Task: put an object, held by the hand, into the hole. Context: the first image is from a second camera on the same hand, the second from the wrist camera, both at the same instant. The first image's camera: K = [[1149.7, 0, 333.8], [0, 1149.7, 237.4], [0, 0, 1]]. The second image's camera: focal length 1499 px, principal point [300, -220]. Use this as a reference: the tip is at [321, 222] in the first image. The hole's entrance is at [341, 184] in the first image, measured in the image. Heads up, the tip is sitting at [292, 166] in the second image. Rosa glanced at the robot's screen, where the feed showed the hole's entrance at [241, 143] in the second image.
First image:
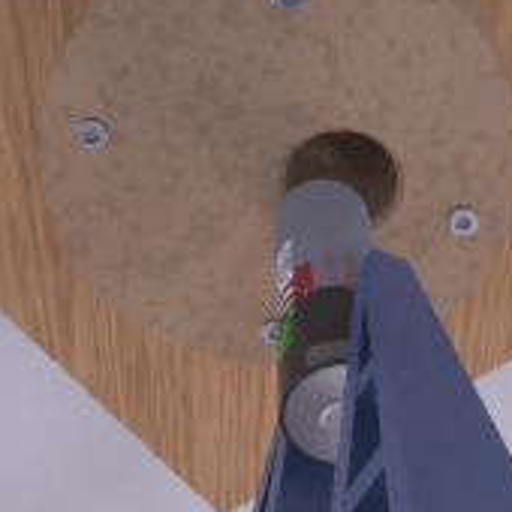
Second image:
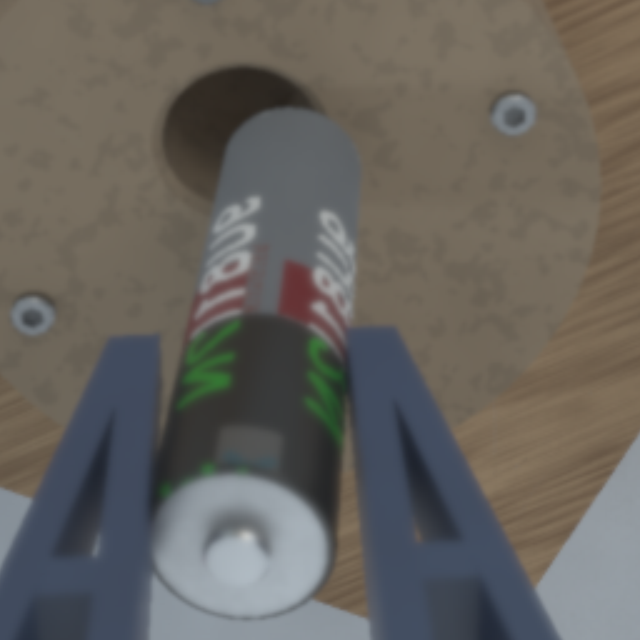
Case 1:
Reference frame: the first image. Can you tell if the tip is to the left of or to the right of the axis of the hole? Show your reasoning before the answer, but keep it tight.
Tip at [321, 222], hole at [341, 184]
Gap along the axis ≈ 3.8 mm
Pushed straight in, it lands at [321, 209]
Its miss has a component of 20.0 px to the left
Scale that way ≈ 6.63 px/mm
Offset = 20.0 / 6.63 = 3.0 mm
Final answer: Left

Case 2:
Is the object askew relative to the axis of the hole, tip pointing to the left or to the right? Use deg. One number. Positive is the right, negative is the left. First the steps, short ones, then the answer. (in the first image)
Tip at [321, 222]
30 mm back along its center line: [332, 323]
If it were straight, that would be at [320, 345]
The difference has a component of 12.4 px to the right
At about 7.91 px/mm, that's 12.4 / 7.91 = 1.6 mm
Its tail end leans asin(1.6 / 30) = 3° that way, so its tip points to the left
Final answer: -3

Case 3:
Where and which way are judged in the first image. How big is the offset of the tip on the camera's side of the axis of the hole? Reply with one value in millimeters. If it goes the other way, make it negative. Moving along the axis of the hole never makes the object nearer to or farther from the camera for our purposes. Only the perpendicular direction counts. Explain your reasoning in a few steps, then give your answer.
The first image: tip at [321, 222], hole at [341, 184]
The second image: tip at [292, 166], hole at [241, 143]
Let g be the gap along the axis, d the offset away from the first image's camera, and s the offset to the right in the first image
s ≈ -3.0 mm
In the first image it looks 5.6 mm out along the axis: 0.49 g + 0.87 d + 0.02 s = 5.6
In the second image it looks 2.5 mm out along the axis: 0.52 g - 0.4 d - 0.75 s = 2.5
Solving: g = 3.8 mm, d = 4.4 mm
Final answer: -4.4

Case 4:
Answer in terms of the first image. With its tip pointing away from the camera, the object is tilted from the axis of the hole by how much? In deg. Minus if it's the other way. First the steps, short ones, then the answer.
Tip at [321, 222]
30 mm back along its center line: [332, 323]
If it were straight, that would be at [320, 345]
The difference has a component of 20.2 px nearer to the camera
At about 6.35 px/mm, that's 20.2 / 6.35 = 3.2 mm
Its tail end leans asin(3.2 / 30) = 6° that way, so its tip points further from the camera
Final answer: +6

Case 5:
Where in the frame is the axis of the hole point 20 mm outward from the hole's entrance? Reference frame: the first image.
[342, 257]

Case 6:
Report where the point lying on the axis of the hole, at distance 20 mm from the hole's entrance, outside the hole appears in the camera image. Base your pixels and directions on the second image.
[243, 257]

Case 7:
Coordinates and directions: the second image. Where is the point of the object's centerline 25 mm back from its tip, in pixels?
[270, 322]

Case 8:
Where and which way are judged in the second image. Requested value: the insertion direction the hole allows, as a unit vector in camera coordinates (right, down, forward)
[-0.04, -0.30, 0.95]

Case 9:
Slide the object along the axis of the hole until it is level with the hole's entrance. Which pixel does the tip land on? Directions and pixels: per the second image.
[291, 147]
